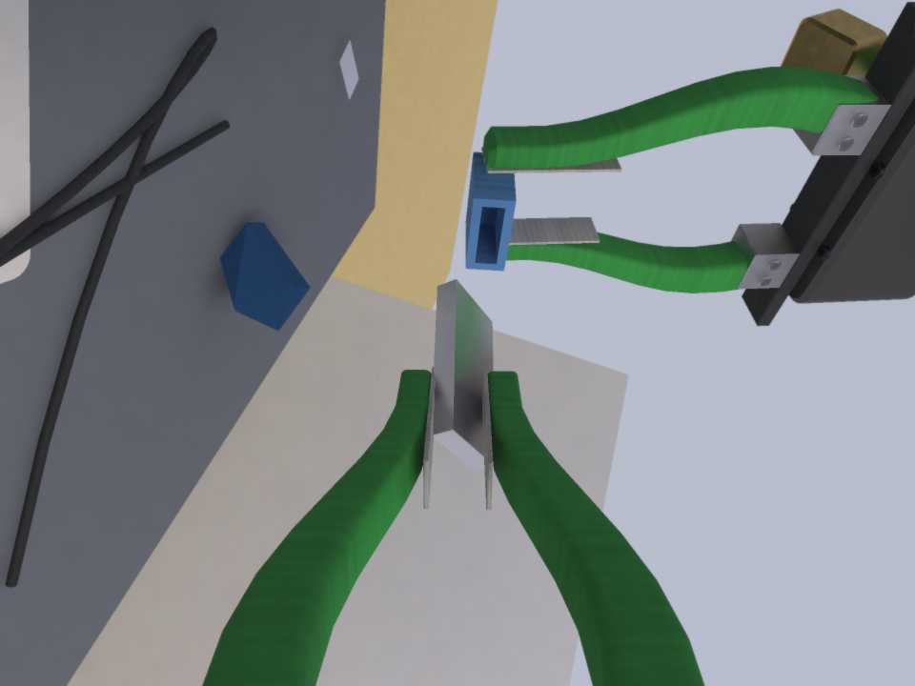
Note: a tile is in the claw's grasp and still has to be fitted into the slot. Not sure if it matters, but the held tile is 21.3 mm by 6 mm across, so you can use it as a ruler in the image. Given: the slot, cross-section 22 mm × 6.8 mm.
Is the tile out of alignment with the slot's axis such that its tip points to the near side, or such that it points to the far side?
Near side

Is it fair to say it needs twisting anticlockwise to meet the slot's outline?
No

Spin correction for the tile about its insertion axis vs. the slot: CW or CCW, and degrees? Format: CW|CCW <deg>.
CW 34

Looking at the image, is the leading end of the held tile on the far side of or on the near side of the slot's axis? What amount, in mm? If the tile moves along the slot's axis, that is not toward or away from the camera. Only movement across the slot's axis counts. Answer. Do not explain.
Far side, 6 mm

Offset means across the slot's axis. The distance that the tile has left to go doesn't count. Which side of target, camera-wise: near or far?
Far.

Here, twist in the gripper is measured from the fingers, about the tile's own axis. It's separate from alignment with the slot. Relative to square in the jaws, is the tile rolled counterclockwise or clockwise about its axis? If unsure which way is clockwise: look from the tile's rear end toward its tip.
Counterclockwise
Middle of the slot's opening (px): [489, 236]
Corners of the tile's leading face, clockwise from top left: [437, 285], [456, 278], [492, 321], [474, 327]
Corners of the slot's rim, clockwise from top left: [482, 206], [505, 208], [496, 264], [474, 262]
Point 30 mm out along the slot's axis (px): [491, 310]
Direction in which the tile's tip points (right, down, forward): [0.01, -0.80, 0.60]
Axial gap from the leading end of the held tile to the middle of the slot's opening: 22 mm
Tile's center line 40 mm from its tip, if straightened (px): [465, 421]
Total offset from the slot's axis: 9 mm
